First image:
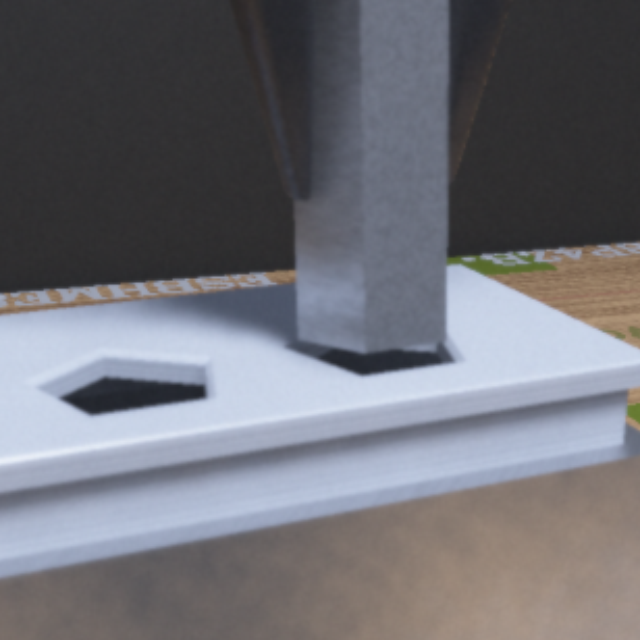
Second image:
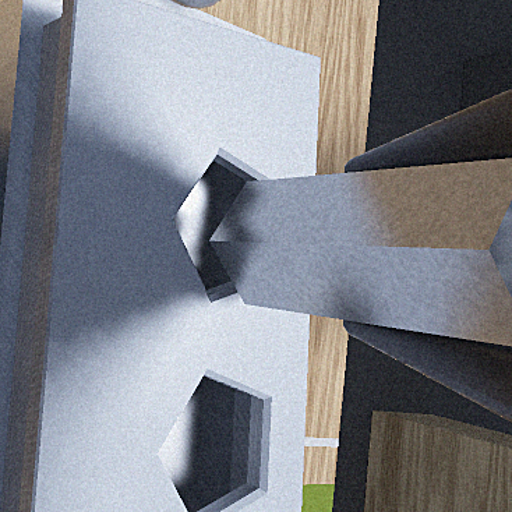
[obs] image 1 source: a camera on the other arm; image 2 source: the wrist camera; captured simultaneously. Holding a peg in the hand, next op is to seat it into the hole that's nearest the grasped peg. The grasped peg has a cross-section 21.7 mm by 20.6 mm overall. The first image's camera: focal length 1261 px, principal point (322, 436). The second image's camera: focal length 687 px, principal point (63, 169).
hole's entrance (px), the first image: (378, 344)
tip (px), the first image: (374, 335)
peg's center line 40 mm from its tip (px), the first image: (371, 51)
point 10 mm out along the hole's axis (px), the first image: (380, 281)
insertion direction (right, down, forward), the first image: [-0.01, 0.92, 0.39]
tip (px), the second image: (261, 243)
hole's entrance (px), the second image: (233, 226)
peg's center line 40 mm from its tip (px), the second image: (475, 250)
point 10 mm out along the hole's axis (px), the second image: (276, 226)
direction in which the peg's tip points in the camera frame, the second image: [-0.42, 0.07, 0.91]
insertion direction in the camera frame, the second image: [-0.50, 0.06, 0.86]
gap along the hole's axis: 3.1 mm
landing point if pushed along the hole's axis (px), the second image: (248, 242)
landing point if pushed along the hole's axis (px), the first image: (373, 354)
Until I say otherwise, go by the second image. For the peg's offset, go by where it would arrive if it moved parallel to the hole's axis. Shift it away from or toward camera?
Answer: Toward
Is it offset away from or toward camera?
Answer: Away
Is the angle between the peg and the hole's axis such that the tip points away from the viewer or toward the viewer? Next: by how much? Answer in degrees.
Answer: away, 6°
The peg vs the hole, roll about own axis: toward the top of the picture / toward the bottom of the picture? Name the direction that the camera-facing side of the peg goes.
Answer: down
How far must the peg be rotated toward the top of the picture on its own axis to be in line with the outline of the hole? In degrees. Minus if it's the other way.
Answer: 2
